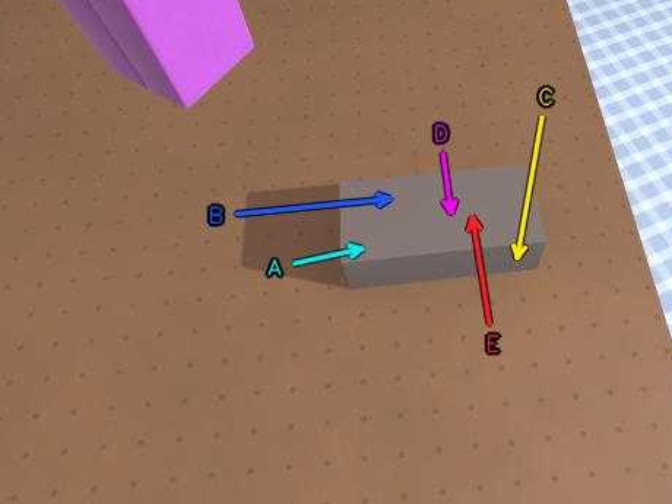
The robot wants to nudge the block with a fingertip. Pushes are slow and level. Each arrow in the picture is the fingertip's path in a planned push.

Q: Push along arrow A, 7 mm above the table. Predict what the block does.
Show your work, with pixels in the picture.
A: The push goes from [294, 263] to [361, 248].
In the picture, it goes mostly right.
The center of mass is at [440, 226]. Projected to the push's height, it's at [440, 231].
The push's line passes through the center of mass.
Pushing right, through the center of mass, slides it with almost no turn.
Answer: It slides along with almost no turn.
